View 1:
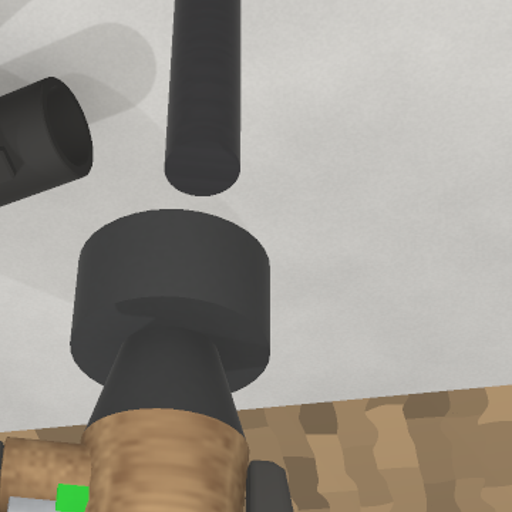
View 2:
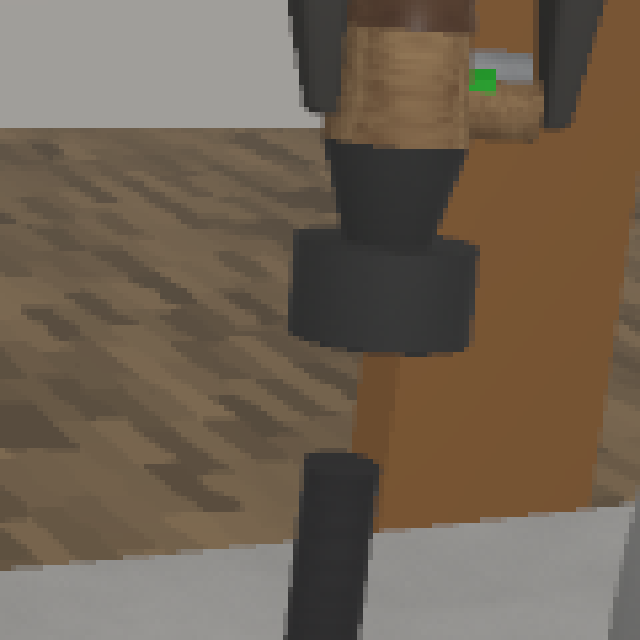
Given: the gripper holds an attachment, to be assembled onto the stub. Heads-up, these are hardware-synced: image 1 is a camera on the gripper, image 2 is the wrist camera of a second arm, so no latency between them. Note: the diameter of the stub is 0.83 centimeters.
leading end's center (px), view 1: (173, 267)
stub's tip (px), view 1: (202, 169)
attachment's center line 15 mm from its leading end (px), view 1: (166, 393)
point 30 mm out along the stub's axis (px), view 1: (194, 390)
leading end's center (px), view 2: (378, 337)
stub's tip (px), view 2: (342, 464)
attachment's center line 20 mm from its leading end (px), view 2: (395, 150)
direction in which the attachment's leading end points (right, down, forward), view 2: [-0.09, 0.99, 0.14]
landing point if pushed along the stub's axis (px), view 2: (363, 462)
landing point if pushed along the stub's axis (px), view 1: (178, 172)

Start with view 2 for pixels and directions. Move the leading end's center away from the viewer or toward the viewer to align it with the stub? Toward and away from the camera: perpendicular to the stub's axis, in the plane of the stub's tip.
toward

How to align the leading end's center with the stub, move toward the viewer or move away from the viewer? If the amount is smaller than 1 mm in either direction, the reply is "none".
toward

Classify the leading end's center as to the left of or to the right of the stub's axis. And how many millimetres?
2.3 mm right

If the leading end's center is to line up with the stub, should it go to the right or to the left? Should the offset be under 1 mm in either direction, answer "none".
left

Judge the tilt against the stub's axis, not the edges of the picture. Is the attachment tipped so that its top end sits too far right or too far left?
left

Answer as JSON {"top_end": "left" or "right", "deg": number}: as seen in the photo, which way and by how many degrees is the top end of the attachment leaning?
{"top_end": "left", "deg": 2}

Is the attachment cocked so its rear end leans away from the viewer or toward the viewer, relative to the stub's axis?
away

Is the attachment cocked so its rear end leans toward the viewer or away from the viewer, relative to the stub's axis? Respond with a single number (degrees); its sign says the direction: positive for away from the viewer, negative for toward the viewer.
6
